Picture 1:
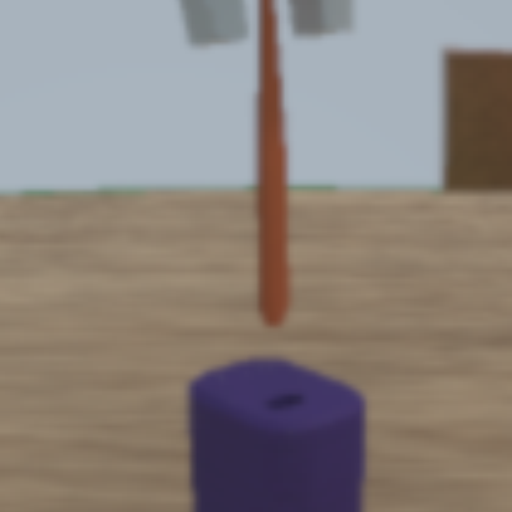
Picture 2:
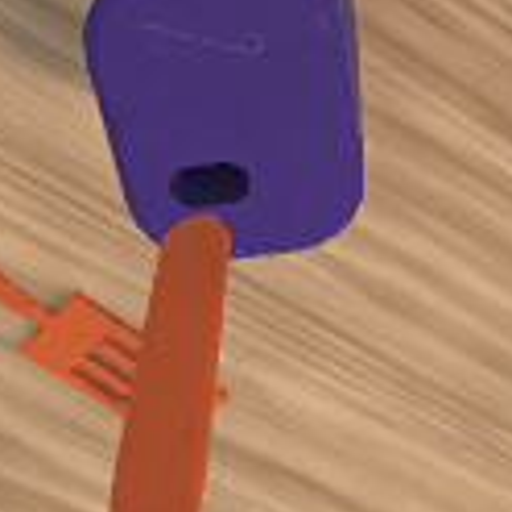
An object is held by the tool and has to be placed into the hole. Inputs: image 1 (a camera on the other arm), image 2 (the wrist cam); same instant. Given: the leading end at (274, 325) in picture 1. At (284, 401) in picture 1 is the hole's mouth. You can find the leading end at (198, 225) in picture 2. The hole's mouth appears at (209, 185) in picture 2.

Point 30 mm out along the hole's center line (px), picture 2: (183, 329)
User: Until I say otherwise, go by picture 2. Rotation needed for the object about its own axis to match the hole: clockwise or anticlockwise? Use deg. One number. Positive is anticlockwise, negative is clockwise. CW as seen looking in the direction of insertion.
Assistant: -6
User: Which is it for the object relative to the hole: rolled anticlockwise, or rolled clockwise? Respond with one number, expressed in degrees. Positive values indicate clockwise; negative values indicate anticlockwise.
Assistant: -6
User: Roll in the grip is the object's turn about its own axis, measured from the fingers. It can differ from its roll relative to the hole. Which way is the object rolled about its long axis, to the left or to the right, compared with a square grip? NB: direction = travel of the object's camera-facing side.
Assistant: Left
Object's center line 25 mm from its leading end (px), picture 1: (272, 218)
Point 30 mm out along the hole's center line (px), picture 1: (283, 277)
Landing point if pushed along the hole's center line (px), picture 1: (275, 393)
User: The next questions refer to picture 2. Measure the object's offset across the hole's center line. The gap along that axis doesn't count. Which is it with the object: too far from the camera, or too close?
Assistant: Too close to the camera, 5 mm.
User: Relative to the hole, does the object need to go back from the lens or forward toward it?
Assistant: Back from the lens, 5 mm.
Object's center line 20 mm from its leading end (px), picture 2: (182, 329)
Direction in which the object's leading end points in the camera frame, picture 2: [0.00, -0.51, 0.86]
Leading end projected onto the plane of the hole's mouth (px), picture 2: (211, 151)
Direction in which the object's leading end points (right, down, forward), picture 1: [0.04, 0.92, 0.38]
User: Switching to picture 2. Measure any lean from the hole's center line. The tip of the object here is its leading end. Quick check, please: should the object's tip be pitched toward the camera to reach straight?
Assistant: Yes
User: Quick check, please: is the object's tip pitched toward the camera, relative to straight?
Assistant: No
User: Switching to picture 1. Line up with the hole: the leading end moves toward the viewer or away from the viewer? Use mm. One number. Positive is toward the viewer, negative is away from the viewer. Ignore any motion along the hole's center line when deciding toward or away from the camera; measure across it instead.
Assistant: 5
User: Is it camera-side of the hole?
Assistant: No.
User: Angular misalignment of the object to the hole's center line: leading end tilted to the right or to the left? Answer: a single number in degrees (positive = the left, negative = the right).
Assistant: 0
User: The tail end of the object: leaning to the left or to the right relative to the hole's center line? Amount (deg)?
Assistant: 0°
